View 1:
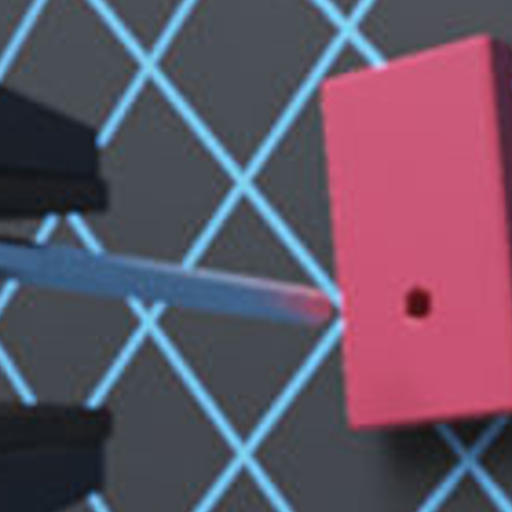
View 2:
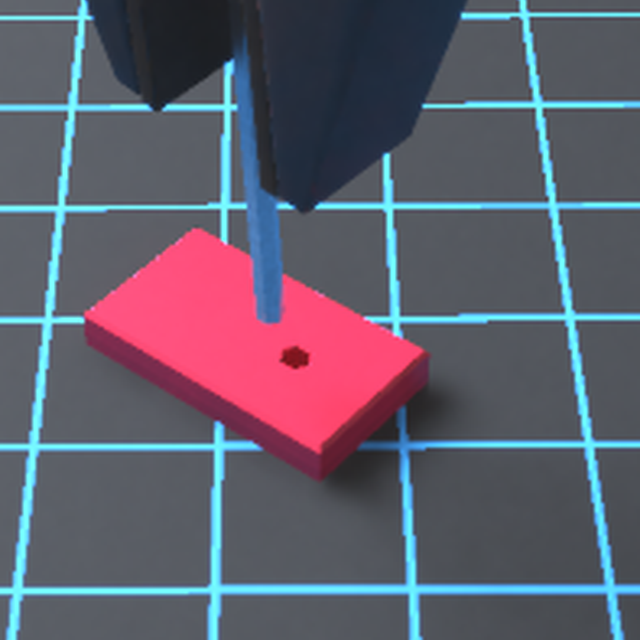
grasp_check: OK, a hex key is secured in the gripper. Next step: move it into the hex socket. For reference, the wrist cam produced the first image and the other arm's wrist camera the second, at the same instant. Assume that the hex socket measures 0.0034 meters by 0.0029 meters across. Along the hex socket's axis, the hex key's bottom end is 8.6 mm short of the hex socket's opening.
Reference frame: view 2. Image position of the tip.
(271, 317)

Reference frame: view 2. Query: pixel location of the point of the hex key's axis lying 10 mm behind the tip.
(264, 239)

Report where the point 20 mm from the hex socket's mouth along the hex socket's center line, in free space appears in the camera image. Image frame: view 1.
(266, 296)

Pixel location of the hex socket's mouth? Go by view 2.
(296, 357)

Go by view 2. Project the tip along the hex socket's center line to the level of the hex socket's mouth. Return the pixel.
(271, 377)

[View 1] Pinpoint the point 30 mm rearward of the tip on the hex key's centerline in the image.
(42, 264)

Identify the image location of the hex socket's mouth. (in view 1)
(417, 306)

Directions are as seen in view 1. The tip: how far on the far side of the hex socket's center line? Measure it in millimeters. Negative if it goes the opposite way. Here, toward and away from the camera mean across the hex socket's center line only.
4

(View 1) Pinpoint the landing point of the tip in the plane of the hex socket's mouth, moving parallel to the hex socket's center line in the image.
(381, 311)

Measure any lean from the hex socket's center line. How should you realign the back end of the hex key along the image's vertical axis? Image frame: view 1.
Tilt it down

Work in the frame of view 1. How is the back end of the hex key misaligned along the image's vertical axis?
Tilted up

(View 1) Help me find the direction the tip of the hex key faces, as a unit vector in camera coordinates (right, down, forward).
[0.59, 0.10, 0.80]

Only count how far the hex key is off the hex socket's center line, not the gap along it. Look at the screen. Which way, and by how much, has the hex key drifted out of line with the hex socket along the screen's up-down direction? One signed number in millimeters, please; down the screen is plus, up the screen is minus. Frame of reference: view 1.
+1 mm

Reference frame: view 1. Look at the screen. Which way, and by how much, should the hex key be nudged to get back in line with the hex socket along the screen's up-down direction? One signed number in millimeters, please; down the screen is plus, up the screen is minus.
-1 mm

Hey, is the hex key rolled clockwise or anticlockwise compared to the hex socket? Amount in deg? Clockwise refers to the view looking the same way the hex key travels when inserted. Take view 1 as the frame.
Hard to tell from this view: somewhere between 27° clockwise and 3° anticlockwise. I'd look again from closer, or from another side.

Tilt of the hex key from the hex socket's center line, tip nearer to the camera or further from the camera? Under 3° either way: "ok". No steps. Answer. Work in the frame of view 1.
ok

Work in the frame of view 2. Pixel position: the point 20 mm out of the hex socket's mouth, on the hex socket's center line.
(297, 209)

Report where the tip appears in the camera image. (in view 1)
(319, 307)
